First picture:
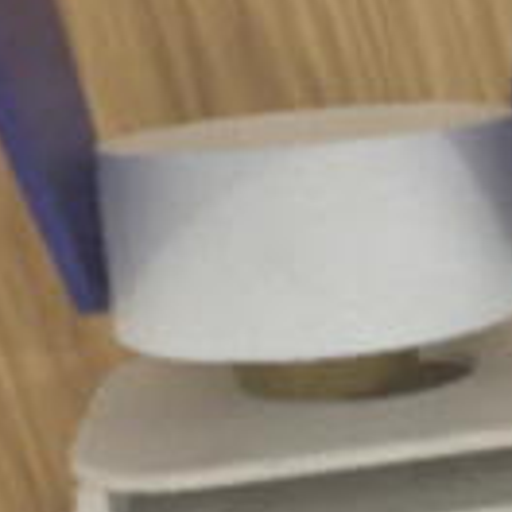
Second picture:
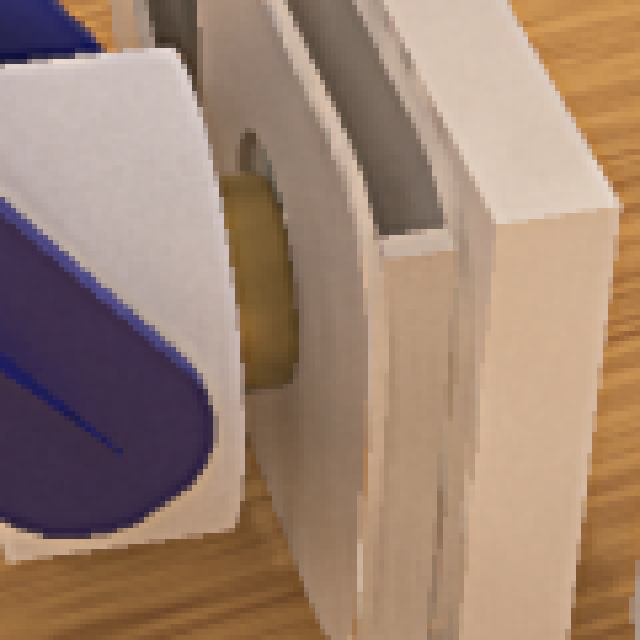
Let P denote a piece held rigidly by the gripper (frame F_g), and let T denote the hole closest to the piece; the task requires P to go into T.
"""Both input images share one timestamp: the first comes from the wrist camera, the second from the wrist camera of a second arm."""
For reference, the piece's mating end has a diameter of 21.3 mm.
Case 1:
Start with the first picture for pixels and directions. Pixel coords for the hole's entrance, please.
(383, 372)
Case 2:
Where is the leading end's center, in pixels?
(327, 376)
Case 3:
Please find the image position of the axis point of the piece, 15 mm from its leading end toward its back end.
(315, 247)
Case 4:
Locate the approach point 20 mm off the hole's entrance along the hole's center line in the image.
(362, 201)
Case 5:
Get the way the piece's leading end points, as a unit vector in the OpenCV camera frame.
[0.07, 0.96, 0.28]
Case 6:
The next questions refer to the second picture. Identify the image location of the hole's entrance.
(264, 240)
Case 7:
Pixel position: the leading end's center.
(275, 278)
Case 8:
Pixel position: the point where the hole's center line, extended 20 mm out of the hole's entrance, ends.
(64, 270)
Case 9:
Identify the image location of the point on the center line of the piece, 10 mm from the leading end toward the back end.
(173, 291)
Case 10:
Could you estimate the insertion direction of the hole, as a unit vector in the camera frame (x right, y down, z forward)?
[0.96, -0.14, 0.22]
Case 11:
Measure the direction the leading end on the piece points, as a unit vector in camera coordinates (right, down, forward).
[0.98, -0.12, 0.18]
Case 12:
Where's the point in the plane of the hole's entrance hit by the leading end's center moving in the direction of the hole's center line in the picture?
(281, 277)
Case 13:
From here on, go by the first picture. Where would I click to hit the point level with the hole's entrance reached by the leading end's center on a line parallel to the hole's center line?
(328, 381)
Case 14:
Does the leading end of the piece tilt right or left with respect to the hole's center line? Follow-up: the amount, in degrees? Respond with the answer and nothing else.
3 deg left
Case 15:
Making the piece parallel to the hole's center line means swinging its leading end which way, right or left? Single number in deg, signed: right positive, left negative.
3
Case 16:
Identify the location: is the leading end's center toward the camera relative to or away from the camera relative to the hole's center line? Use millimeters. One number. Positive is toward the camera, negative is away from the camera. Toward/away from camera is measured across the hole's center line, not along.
0.6
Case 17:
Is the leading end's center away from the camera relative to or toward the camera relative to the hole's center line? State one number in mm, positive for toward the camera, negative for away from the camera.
0.6
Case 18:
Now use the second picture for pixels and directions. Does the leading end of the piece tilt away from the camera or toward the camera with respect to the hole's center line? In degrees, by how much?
2 deg toward
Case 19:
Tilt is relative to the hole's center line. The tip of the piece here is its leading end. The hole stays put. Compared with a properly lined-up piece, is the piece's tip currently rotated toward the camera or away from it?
The tip is rotated 2° toward the camera.
